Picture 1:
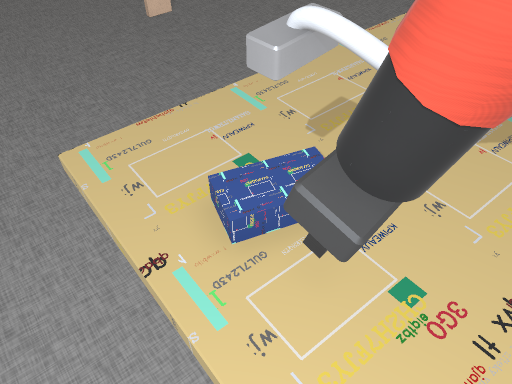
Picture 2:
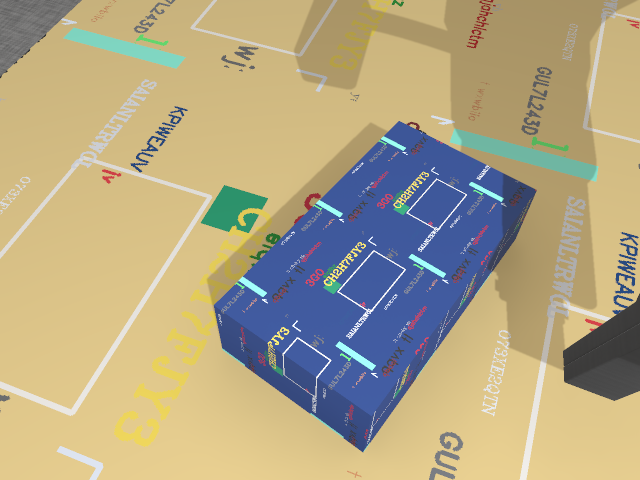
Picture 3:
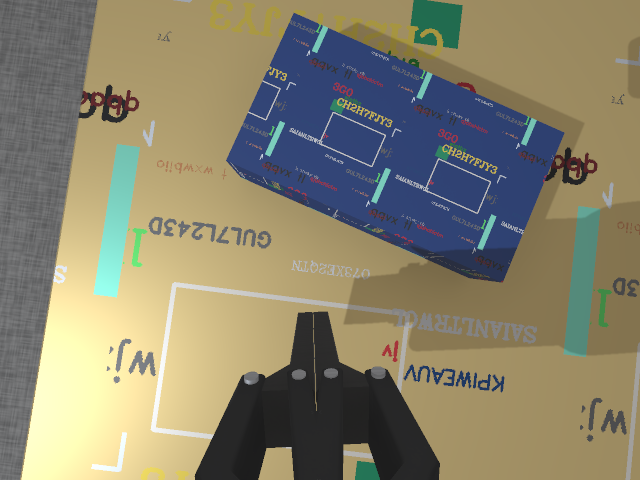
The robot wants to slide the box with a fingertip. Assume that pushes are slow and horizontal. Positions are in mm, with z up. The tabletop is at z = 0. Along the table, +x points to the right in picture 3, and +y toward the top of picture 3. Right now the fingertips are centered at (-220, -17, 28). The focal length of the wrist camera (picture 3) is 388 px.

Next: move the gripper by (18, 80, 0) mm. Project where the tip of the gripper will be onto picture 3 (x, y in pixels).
(353, 158)

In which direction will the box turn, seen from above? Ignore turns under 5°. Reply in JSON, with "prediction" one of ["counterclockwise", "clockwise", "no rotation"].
{"prediction": "clockwise"}

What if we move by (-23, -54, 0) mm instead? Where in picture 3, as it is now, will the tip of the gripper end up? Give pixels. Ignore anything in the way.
(260, 457)
